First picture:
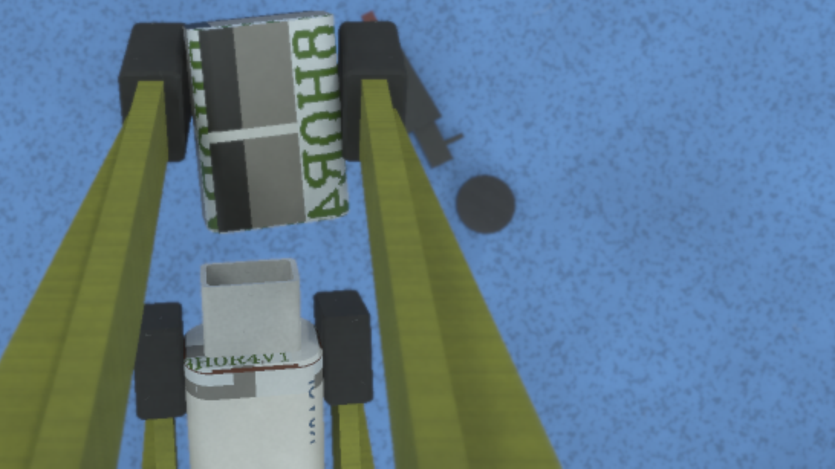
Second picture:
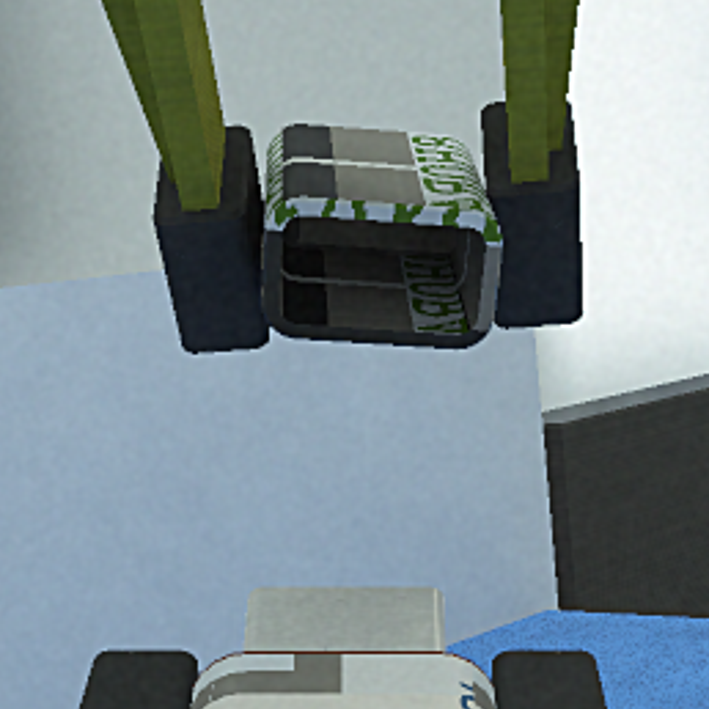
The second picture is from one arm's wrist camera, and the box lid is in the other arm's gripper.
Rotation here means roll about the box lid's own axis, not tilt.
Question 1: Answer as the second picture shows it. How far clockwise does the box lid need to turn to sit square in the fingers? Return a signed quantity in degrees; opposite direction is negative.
-10
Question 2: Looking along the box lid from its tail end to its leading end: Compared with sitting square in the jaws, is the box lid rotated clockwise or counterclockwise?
Counterclockwise
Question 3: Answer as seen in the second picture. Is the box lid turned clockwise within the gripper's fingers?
Yes
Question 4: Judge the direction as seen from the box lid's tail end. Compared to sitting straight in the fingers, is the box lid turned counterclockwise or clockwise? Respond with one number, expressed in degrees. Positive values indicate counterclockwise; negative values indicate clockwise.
10
